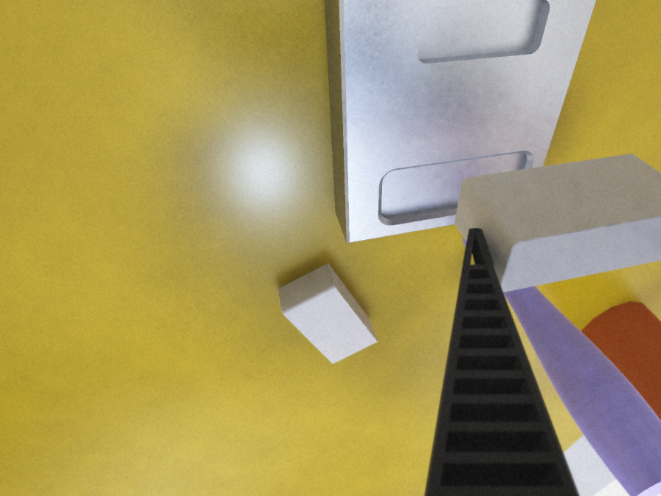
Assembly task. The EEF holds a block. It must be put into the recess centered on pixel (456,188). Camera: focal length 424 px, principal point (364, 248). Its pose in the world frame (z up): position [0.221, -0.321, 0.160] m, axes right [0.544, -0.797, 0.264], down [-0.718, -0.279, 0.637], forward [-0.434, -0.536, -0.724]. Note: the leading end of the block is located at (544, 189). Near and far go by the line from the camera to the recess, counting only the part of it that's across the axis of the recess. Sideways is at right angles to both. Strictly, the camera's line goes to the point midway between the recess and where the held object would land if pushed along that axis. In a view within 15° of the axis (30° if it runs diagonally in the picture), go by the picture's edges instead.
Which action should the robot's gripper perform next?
Move the block 22 mm left and 13 mm away from the camera. Then slide it straight in.

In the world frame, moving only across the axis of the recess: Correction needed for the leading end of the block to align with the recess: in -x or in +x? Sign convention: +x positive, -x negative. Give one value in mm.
-25

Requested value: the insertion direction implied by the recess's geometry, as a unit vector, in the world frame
[0.00, 0.00, -1.00]

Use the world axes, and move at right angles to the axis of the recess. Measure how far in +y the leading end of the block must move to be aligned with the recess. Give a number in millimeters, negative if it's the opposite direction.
-8

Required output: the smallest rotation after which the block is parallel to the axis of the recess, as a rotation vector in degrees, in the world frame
[1, 1, 0]

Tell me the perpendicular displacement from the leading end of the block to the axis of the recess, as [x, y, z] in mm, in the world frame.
[-24.6, -8.1, 0.0]

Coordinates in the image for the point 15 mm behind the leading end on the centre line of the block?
(573, 217)

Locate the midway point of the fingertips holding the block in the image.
(577, 236)

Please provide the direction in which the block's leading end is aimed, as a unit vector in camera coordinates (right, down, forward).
[-0.25, -0.64, 0.72]

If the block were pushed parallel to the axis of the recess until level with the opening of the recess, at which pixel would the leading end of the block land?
(482, 131)
